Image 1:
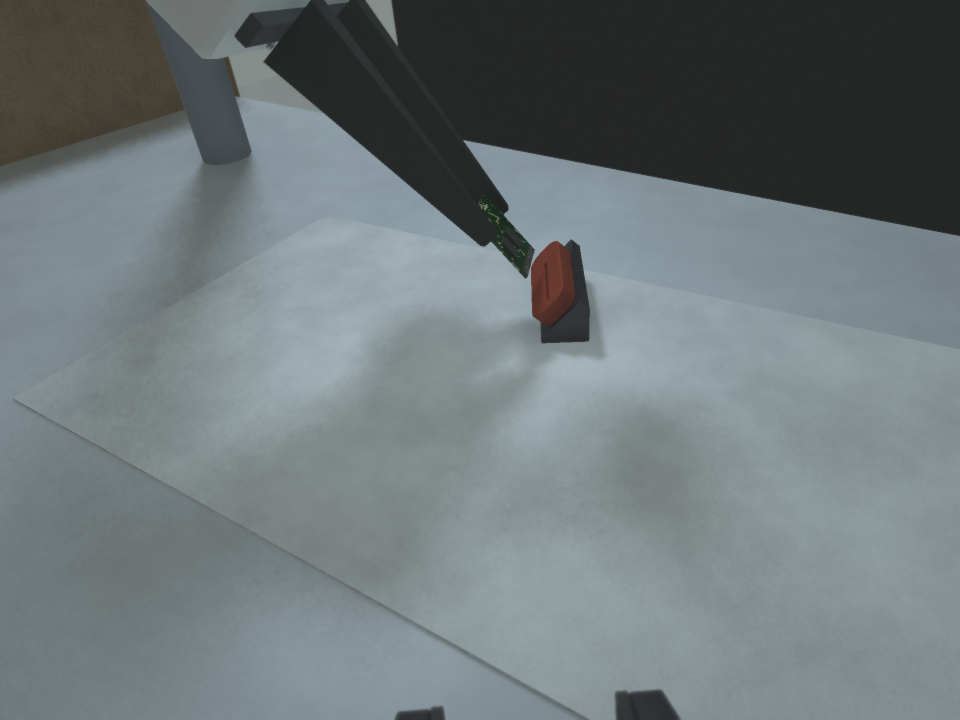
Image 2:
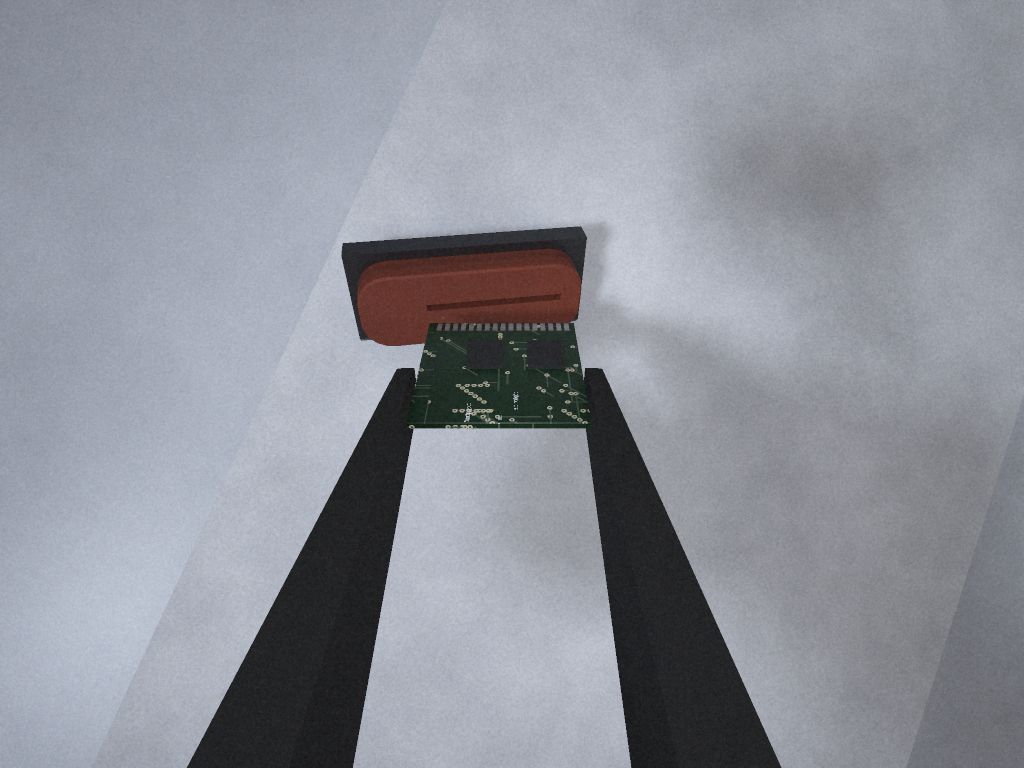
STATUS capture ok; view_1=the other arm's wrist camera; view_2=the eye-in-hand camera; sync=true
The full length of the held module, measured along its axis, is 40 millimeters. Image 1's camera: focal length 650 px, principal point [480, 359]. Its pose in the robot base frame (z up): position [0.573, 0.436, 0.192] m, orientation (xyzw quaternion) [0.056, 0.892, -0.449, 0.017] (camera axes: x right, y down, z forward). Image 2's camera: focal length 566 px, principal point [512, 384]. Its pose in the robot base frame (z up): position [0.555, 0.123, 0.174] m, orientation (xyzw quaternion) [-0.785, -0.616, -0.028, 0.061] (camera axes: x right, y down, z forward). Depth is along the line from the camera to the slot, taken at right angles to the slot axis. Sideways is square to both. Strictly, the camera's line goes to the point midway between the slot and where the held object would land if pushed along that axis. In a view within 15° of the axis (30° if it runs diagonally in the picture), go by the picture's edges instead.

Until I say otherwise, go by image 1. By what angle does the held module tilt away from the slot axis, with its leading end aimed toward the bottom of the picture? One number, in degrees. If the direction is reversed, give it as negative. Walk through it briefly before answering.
Leading end at [530, 263]
30 mm back along its center line: [491, 220]
If it were straight, that would be at [484, 229]
The difference has a component of 11.0 px toward the top of the picture
At about 2.04 px/mm, that's 11.0 / 2.04 = 5.4 mm
Its back end leans asin(5.4 / 30) = 10° that way, so its leading end points toward the bottom of the picture
=> 10

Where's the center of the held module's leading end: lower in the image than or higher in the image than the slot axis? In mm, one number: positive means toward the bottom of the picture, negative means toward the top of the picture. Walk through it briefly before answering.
Leading end at [530, 263], slot at [546, 280]
Gap along the axis ≈ 13.1 mm
Pushed straight in, it lands at [549, 278]
Its miss has a component of 3.7 px toward the top of the picture
Scale that way ≈ 1.95 px/mm
Offset = 3.7 / 1.95 = 1.9 mm
=> -1.9

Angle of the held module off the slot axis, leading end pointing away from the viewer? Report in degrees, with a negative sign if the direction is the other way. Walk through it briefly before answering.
If it were straight, the held module would be seen about 71° from end-on
It's seen about 77° from end-on
Its back end leans 77 - 71 = 6° away from the viewer, so its leading end points toward the viewer
=> -6
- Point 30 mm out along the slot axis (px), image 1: [502, 247]
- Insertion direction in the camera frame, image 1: [0.78, 0.52, 0.35]
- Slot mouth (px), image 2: [494, 302]
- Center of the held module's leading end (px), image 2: [501, 325]
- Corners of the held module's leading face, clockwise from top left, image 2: [429, 322], [573, 322], [573, 327], [430, 327]
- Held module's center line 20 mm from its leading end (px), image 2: [500, 369]
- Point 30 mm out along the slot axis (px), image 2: [512, 375]
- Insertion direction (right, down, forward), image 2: [-0.16, -0.68, 0.71]
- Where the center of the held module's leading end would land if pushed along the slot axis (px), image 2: [494, 296]

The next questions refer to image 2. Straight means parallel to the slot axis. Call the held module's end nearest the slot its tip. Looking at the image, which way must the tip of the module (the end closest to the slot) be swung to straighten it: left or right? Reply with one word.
left
